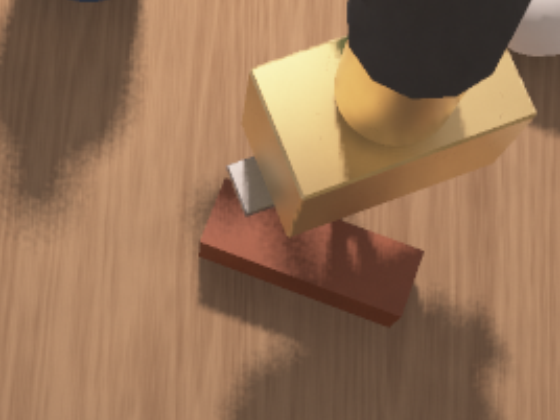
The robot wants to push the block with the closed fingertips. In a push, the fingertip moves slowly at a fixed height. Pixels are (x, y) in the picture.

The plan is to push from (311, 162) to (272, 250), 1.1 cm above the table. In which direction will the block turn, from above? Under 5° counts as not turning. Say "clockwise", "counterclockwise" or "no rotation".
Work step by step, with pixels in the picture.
In the picture, it goes mostly down.
The center of mass is at (308, 253).
The push's line passes left of the center of mass.
Pushing down, left of the center of mass, turns it counterclockwise.
Answer: counterclockwise
